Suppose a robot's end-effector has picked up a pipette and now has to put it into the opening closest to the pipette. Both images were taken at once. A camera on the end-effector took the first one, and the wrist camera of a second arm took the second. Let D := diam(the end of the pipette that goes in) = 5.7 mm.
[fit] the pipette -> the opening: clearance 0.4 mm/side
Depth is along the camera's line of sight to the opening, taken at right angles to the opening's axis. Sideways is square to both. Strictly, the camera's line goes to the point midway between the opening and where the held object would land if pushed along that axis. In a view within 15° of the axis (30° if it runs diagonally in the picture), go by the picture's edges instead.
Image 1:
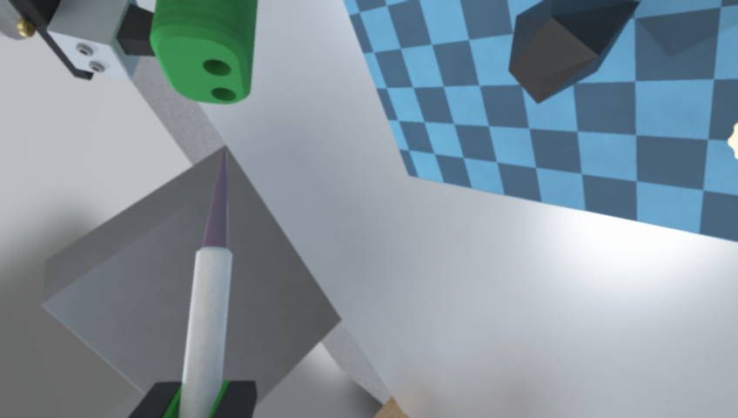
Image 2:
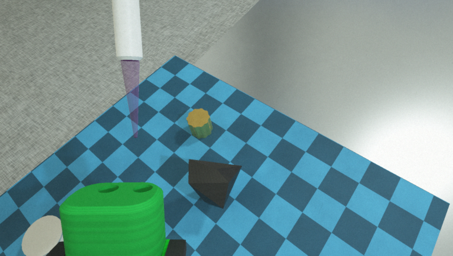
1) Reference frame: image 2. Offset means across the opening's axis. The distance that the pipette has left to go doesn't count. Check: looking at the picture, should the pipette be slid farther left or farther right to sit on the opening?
Farther right
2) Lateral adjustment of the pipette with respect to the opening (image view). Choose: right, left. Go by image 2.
Right
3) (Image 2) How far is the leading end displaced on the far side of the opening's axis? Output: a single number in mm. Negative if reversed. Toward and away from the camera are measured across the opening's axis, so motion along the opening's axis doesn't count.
2
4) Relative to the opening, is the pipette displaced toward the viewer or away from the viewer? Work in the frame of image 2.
Away from the viewer
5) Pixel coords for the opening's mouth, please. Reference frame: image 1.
[223, 94]
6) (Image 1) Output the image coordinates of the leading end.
[224, 151]
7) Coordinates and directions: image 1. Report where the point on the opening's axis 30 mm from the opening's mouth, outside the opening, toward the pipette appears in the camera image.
[213, 201]
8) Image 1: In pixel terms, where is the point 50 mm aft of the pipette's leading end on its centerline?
[204, 363]
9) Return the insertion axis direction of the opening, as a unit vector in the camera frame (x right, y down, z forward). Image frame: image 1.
[-0.01, -0.96, 0.29]
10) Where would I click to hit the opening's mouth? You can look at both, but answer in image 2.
[142, 188]
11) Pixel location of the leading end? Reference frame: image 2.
[135, 137]
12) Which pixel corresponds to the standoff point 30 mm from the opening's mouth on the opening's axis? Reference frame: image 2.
[136, 99]
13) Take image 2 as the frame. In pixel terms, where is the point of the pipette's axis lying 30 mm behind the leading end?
[128, 43]
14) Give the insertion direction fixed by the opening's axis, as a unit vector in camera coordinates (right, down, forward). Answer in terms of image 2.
[0.01, 0.98, 0.18]
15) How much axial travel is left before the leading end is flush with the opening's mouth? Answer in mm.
17 mm
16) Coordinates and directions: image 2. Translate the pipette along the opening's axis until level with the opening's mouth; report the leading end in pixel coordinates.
[139, 186]
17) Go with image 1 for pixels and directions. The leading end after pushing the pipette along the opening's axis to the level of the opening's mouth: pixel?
[230, 91]
